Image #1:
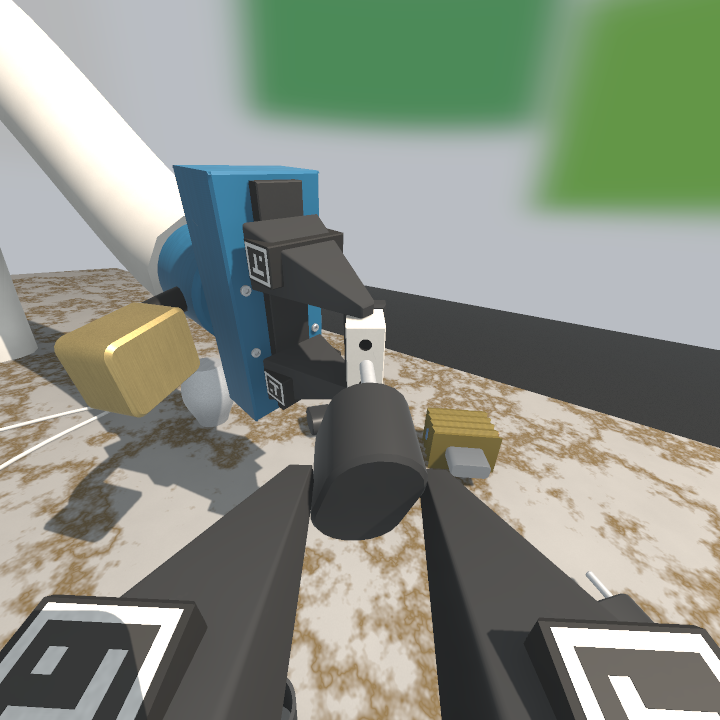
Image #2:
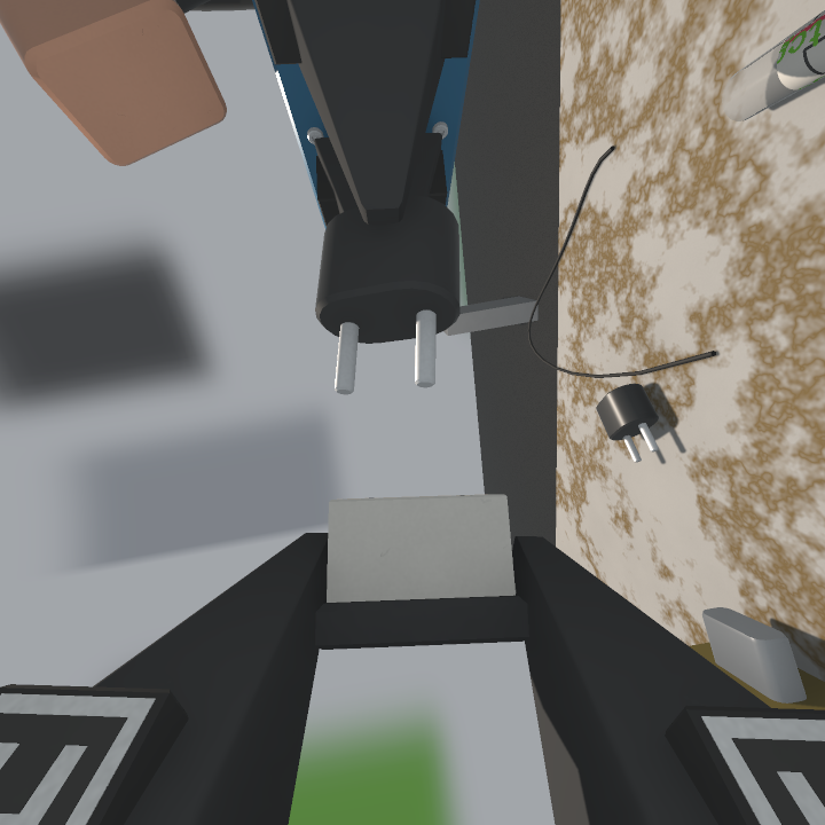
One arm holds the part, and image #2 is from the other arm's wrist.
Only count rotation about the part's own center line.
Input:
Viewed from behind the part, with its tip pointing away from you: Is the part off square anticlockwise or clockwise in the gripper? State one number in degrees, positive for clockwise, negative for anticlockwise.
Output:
19

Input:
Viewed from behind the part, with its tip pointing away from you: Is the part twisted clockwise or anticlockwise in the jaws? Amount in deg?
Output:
clockwise, 19°

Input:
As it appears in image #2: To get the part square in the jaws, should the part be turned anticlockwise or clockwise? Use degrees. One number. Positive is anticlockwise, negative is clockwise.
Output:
-19

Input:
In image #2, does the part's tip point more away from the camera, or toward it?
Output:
toward
